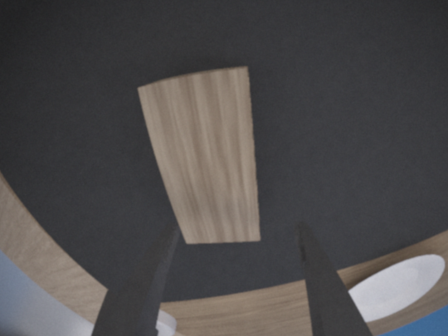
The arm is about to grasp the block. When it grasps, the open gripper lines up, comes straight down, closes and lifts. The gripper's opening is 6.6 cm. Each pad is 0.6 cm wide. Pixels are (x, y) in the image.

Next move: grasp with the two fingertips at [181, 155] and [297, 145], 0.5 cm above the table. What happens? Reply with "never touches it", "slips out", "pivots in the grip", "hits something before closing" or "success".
hits something before closing
